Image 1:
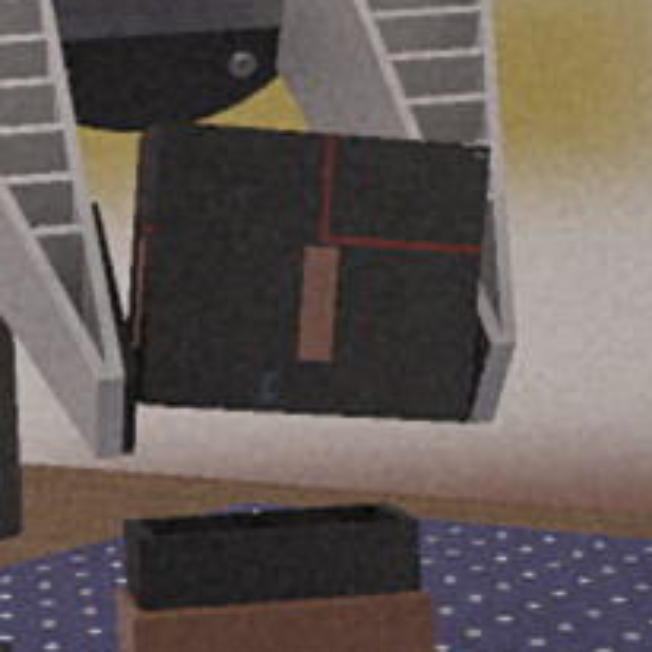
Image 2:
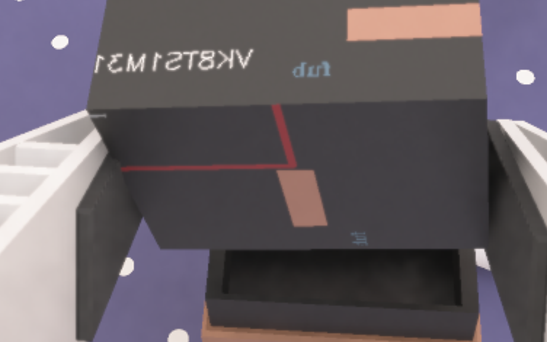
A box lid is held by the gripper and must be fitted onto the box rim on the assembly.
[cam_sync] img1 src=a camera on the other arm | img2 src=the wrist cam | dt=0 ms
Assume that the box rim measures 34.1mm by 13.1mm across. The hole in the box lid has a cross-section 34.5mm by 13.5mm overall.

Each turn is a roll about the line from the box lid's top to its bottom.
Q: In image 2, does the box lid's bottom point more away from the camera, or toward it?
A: away
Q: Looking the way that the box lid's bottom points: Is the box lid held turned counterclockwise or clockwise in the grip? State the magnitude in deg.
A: 0 degrees
